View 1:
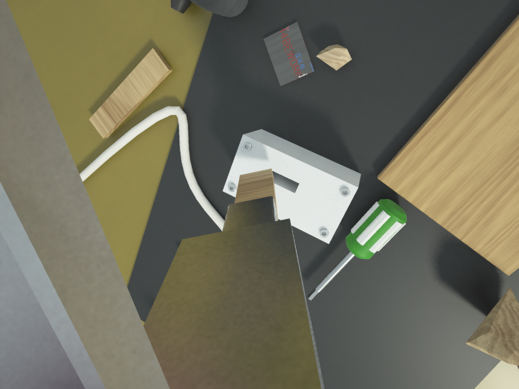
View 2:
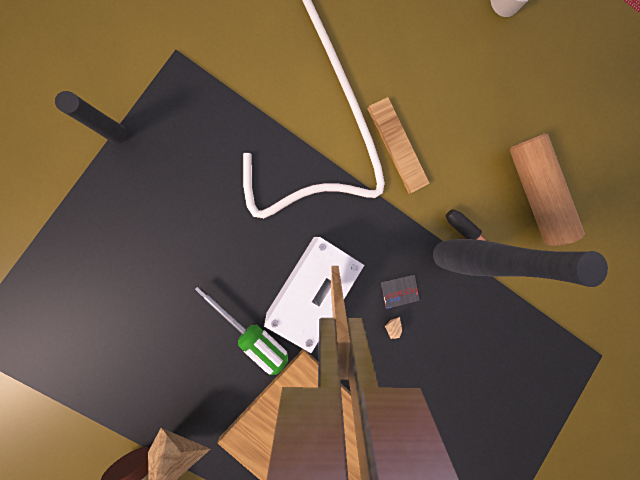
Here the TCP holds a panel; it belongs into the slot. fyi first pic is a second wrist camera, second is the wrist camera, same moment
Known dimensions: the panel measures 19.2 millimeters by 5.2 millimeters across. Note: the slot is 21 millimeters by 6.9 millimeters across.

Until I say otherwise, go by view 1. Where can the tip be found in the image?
(256, 175)

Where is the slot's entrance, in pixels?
(281, 181)

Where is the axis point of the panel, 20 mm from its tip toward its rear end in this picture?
(256, 186)

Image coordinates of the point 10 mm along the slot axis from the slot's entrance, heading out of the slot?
(277, 184)

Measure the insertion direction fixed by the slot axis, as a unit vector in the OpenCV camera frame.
[0.31, -0.26, 0.91]

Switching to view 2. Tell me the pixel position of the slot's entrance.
(322, 292)

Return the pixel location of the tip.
(334, 278)

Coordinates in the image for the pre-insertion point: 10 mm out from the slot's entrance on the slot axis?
(324, 294)

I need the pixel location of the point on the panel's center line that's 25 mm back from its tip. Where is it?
(336, 295)

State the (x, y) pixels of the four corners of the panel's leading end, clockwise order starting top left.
(331, 265), (338, 265), (338, 290), (330, 290)

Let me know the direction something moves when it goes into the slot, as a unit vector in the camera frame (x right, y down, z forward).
[-0.14, -0.01, 0.99]

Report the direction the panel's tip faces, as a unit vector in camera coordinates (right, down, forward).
[0.01, -0.29, 0.96]

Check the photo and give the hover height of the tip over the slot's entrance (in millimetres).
10 mm

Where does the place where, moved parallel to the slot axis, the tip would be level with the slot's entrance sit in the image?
(332, 276)

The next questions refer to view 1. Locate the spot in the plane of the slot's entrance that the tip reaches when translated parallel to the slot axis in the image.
(261, 172)

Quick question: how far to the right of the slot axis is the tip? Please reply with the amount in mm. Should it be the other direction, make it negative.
-13

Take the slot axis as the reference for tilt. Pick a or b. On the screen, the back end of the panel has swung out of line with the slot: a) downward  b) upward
a

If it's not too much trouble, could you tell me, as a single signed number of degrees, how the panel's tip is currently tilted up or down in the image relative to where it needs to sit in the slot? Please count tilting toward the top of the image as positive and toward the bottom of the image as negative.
+4.7°

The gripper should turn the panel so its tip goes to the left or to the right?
So the tip goes to the right.

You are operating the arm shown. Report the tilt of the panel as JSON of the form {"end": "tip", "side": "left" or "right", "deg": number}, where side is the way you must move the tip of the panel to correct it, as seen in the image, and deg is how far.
{"end": "tip", "side": "right", "deg": 17.7}

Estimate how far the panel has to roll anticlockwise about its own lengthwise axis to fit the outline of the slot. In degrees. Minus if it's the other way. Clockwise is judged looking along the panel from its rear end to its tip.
-33.2

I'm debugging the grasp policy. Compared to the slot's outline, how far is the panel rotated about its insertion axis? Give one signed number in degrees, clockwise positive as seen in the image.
-33.2°

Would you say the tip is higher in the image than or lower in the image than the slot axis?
Higher
